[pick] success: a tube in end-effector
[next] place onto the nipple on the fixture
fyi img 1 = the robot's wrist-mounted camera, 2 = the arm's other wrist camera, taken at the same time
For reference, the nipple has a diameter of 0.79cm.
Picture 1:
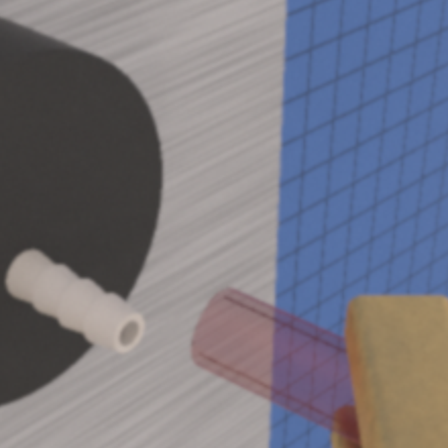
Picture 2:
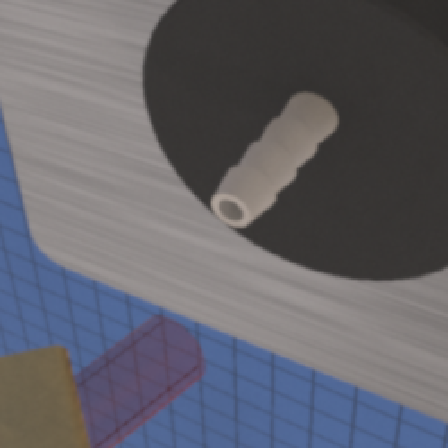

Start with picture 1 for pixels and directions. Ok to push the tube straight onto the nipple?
Not yet. Swing the tube's rear end 4 deg toward the bottom of the picture and 10 deg to the near side, pivoting on its leading end. Shift the tube 6.5 mm toward the bottom of the picture and 8.8 mm to the far side. Then slide it straight on.
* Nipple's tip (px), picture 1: [129, 333]
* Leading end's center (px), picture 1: [213, 326]
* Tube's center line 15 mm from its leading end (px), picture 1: [313, 372]
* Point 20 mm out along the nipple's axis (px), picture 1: [232, 393]
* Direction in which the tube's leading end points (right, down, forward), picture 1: [-0.82, -0.38, 0.43]
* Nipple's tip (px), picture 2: [230, 210]
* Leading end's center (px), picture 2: [177, 346]
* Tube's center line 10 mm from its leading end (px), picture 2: [127, 384]
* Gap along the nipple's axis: 17.9 mm
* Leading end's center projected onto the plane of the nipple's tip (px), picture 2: [243, 265]
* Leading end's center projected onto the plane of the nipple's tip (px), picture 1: [118, 274]

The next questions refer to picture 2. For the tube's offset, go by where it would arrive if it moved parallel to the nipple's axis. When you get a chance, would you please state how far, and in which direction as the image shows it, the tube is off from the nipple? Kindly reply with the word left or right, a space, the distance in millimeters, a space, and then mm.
right 6.5 mm

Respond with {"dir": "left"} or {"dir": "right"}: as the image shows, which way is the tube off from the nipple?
{"dir": "right"}
